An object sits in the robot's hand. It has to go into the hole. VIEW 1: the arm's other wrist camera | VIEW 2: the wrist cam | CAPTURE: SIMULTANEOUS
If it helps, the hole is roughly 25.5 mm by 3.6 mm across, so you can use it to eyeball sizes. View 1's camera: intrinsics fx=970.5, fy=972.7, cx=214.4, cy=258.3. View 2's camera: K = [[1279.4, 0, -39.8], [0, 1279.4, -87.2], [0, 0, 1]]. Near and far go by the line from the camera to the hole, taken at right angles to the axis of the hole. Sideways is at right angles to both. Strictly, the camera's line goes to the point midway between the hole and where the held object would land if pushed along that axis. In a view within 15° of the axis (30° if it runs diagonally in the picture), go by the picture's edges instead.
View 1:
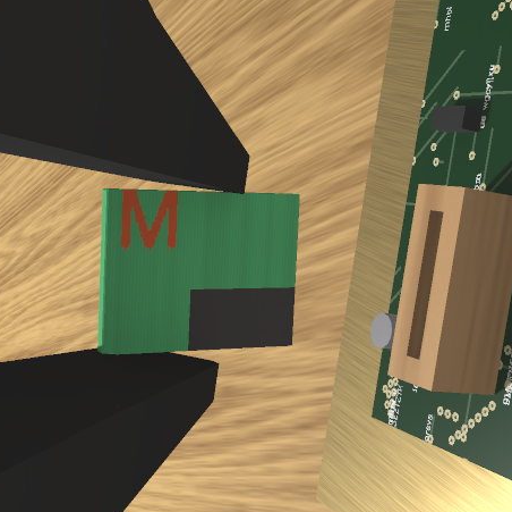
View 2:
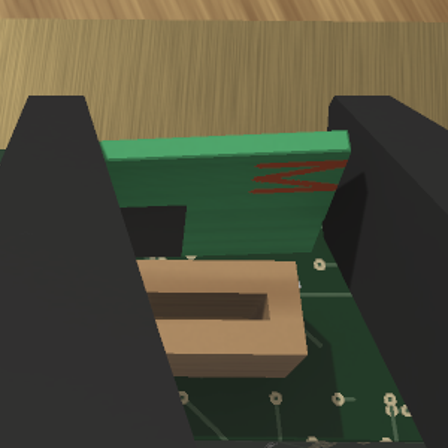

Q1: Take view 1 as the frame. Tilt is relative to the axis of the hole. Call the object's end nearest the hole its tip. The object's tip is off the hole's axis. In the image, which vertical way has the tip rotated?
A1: Up
